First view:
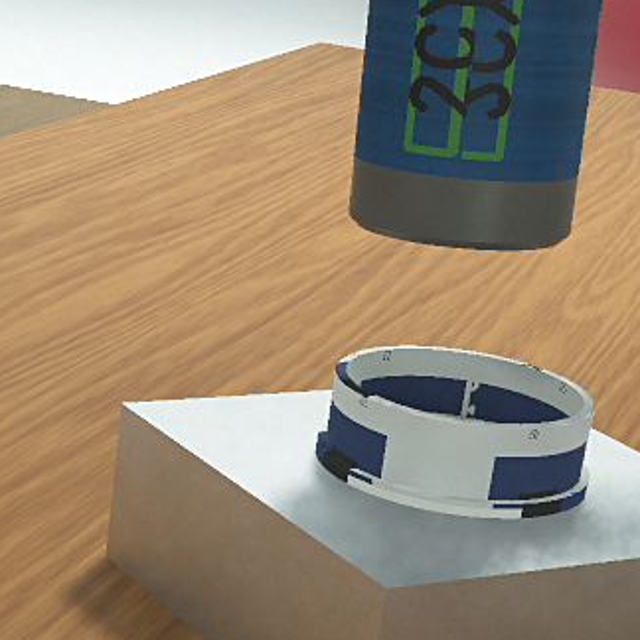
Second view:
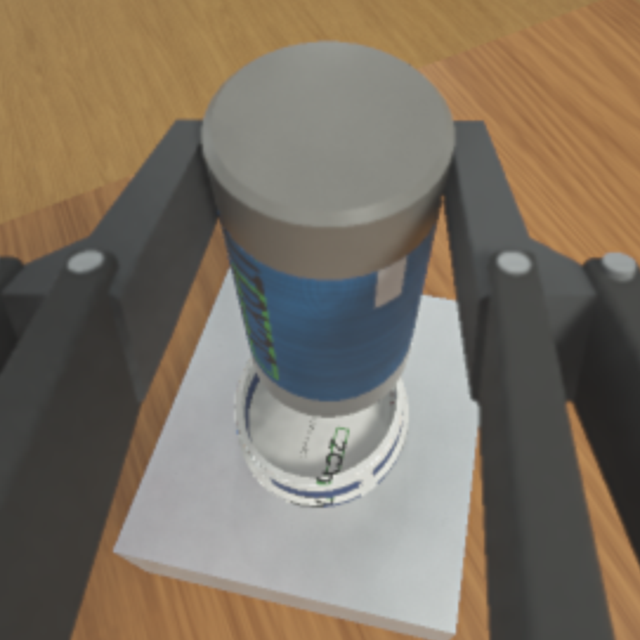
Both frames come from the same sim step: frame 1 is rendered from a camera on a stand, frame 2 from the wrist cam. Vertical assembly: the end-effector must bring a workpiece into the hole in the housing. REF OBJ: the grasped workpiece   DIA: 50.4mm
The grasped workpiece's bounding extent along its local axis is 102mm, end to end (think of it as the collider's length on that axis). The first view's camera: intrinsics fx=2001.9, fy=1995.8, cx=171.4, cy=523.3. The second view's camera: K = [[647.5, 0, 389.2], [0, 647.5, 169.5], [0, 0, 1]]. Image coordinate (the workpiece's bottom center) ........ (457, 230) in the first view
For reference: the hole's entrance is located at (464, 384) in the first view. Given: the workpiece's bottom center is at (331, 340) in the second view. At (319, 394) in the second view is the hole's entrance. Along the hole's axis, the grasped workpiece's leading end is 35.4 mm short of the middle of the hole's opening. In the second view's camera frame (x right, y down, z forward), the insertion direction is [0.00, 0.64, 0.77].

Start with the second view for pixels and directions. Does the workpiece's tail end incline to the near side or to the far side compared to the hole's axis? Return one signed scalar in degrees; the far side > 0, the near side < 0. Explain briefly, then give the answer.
Bottom at (331, 340)
50 mm back along its center line: (331, 256)
If it were straight, that would be at (319, 256)
The difference has a component of 2.8 px to the near side
At about 3.26 px/mm, that's 2.8 / 3.26 = 0.9 mm
Its tail end leans asin(0.9 / 50) = 1° that way, so its bottom points to the far side
Answer: -1
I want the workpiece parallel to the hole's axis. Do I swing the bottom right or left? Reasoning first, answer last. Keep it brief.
Bottom at (331, 340)
50 mm back along its center line: (331, 256)
If it were straight, that would be at (319, 256)
The difference has a component of 11.7 px right
At about 3.87 px/mm, that's 11.7 / 3.87 = 3.0 mm
Its tail end leans asin(3.0 / 50) = 3° that way, so its bottom points left
Answer: right
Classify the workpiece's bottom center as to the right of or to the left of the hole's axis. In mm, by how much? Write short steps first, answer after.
Bottom at (331, 340), hole at (319, 394)
Gap along the axis ≈ 35.4 mm
Pushed straight in, it lands at (337, 383)
Its miss has a component of 19.6 px right
Scale that way ≈ 2.81 px/mm
Offset = 19.6 / 2.81 = 7.0 mm
Answer: right, 7.0 mm
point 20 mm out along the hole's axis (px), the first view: (478, 301)
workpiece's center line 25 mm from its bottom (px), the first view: (470, 119)
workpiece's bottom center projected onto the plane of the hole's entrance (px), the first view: (433, 378)
